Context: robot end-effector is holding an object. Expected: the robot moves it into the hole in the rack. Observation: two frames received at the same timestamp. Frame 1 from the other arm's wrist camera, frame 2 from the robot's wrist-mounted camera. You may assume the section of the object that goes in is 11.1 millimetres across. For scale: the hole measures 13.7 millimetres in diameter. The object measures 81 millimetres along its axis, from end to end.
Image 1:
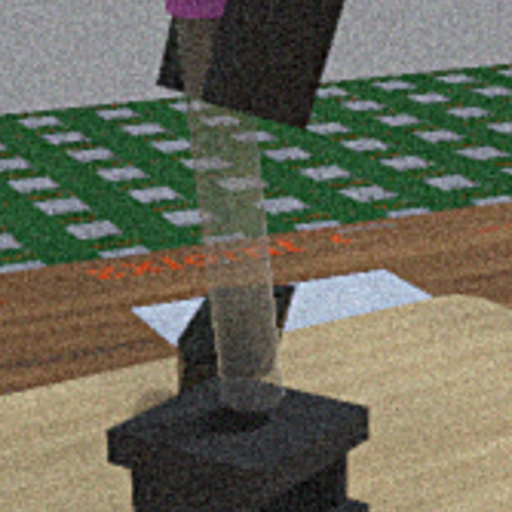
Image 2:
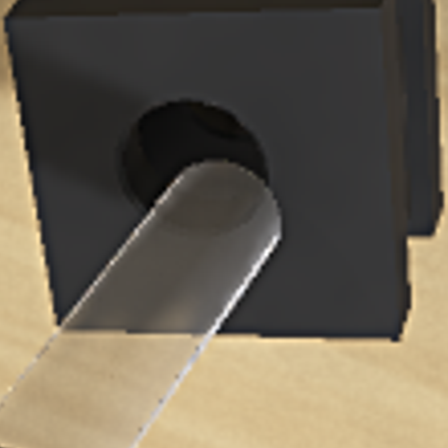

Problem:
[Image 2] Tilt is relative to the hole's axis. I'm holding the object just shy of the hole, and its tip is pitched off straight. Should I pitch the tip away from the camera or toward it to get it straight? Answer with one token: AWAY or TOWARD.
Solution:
AWAY

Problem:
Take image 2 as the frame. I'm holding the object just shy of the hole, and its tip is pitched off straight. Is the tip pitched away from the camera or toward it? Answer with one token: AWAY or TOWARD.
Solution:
TOWARD

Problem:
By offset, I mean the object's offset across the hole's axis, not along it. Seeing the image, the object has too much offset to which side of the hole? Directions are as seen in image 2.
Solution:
The right

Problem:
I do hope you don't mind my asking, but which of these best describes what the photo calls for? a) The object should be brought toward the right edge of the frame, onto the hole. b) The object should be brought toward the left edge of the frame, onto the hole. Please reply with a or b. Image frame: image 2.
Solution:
b

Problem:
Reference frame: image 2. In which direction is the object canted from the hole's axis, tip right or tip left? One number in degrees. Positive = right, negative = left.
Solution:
6

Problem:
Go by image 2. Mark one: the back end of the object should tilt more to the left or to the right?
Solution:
right
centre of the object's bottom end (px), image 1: (253, 399)
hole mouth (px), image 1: (229, 418)
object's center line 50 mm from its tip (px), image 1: (223, 138)
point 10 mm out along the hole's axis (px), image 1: (227, 367)
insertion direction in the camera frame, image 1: [0.00, 0.92, 0.39]
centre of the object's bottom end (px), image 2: (227, 209)
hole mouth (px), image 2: (191, 169)
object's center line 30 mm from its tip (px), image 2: (97, 385)
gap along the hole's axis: 3 mm
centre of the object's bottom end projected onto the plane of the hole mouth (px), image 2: (234, 194)
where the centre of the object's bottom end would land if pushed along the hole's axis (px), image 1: (253, 414)

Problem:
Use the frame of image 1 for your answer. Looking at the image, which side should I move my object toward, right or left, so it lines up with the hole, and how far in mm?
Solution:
Left, 4 mm

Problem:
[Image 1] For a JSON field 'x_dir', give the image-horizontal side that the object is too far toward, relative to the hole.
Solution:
right
